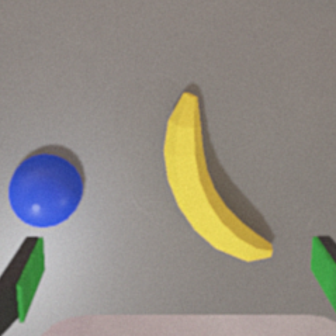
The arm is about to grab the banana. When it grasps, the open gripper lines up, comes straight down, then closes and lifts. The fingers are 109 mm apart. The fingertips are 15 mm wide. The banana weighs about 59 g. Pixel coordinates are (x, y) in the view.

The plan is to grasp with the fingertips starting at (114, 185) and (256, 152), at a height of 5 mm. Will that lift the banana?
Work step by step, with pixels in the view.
Way in: clear.
The fingers overlap it by 20 mm from their tips.
Width at the pads: 29 mm
Once gripped, the pads press on it head-on.
Weight: about 59 g
Center of mass: (205, 193), 20 mm horizontally from the middle of where it's gripped
The pads can hold that.
Answer: Yes.
